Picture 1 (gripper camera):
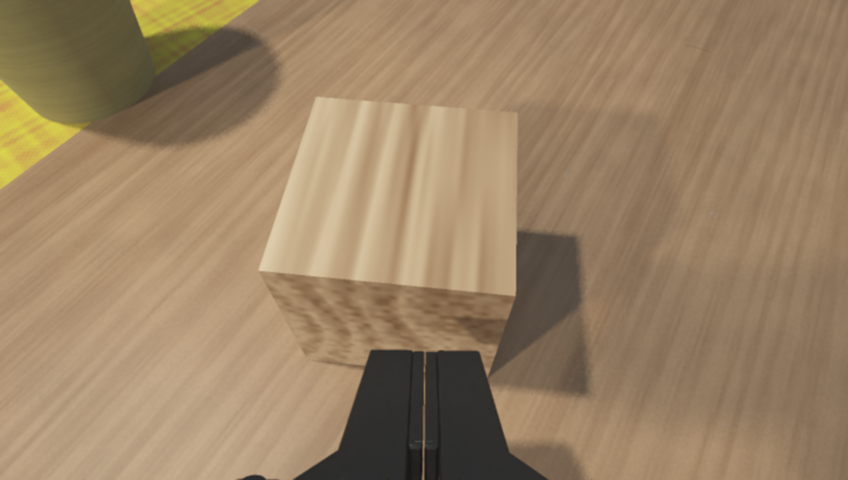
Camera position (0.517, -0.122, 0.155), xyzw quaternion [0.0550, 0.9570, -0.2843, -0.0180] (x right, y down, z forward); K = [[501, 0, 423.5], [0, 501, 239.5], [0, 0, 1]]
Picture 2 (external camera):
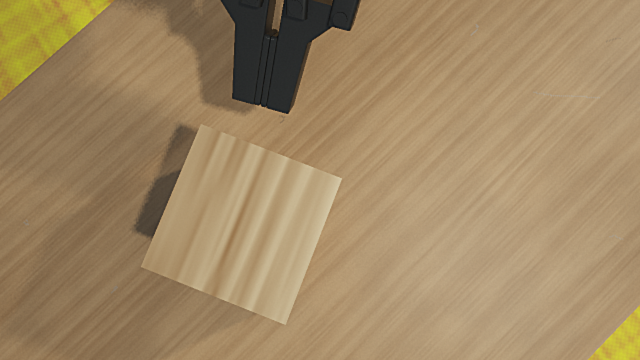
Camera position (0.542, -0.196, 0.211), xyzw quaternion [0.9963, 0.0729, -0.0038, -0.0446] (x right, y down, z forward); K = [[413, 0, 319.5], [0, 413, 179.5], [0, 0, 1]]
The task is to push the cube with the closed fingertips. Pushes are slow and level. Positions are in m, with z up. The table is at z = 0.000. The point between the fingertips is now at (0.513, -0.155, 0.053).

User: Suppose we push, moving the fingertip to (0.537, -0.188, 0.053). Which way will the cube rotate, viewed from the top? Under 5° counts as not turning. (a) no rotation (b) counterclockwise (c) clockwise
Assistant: c

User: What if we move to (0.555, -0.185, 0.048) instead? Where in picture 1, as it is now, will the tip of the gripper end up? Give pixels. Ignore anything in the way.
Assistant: (238, 278)

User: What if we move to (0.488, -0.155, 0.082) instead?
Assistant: (582, 296)

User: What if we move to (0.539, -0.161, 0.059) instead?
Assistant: (290, 349)

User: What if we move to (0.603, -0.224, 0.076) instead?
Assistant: (2, 92)

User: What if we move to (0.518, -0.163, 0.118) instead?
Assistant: (372, 103)
